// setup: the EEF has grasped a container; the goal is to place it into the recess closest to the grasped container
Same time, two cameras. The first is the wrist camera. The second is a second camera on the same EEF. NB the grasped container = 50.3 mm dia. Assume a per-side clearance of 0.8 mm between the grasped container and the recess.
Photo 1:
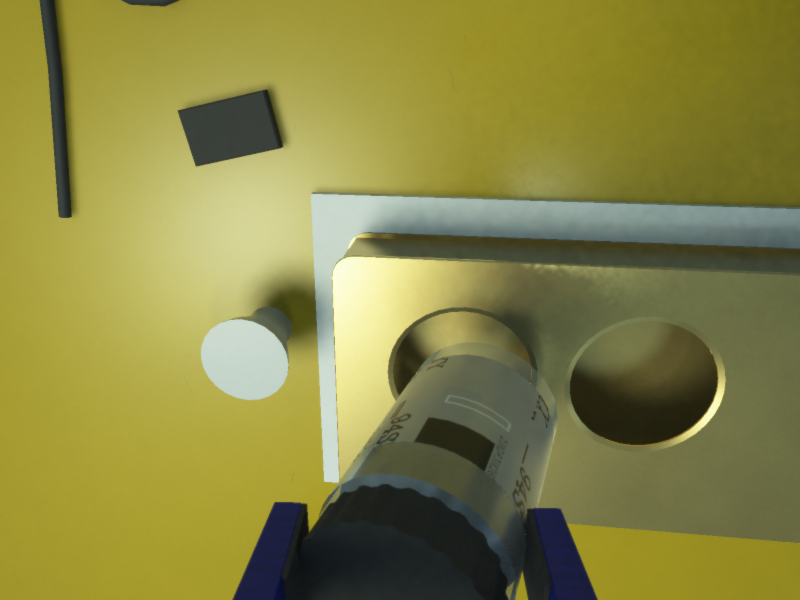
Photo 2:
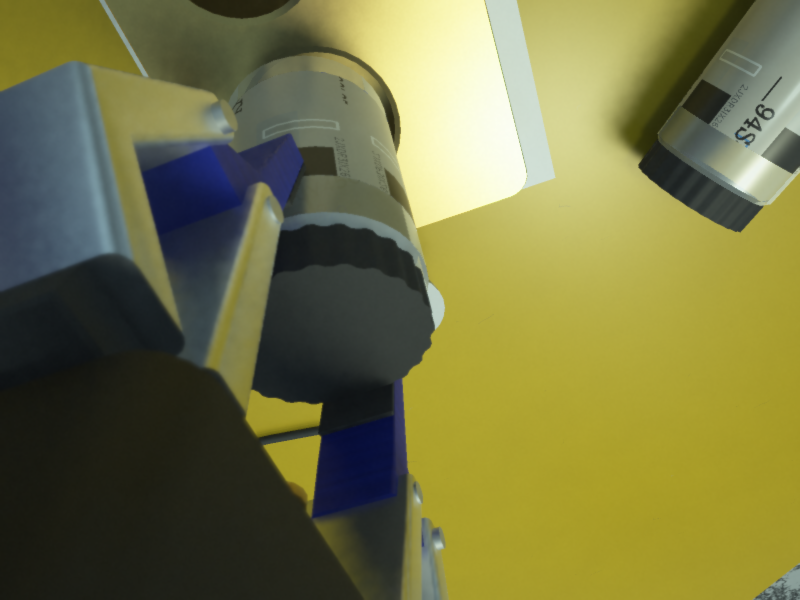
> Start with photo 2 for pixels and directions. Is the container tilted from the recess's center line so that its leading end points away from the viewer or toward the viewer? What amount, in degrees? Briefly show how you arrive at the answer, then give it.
If it were straight, the container would be seen about 19° from end-on
It's seen about 31° from end-on
Its rear end leans 31 - 19 = 12° away from the viewer, so its leading end points toward the viewer
Final answer: 12° toward

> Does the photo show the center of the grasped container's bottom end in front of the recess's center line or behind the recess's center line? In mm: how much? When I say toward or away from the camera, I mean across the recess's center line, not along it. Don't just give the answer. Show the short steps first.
Photo 2: leading end at (307, 130), recess at (321, 131)
Photo 1: leading end at (482, 406), recess at (461, 376)
Let g be the gap along the axis, d the offset away from photo 2's camera, and s the offset to the right in photo 2
s ≈ -4.5 mm
In photo 2 it looks 0.8 mm out along the axis: 0.33 g + 0.95 d + 0.03 s = 0.8
In photo 1 it looks 9.9 mm out along the axis: 0.48 g - 0.52 d + 0.71 s = 9.9
Solving: g = 20.6 mm, d = -6.2 mm
Final answer: 6.2 mm in front

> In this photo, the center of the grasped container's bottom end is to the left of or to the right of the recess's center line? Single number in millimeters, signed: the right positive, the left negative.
-4.5

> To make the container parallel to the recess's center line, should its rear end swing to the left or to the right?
left
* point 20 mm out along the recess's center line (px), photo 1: (460, 404)
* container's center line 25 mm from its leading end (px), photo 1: (463, 448)
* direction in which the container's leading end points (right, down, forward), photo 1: [0.36, -0.36, 0.86]
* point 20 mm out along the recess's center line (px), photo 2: (317, 151)
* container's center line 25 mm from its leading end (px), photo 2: (311, 178)
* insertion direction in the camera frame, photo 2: [-0.05, -0.56, 0.83]
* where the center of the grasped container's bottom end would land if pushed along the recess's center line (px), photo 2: (311, 111)
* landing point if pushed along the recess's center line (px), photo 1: (481, 377)
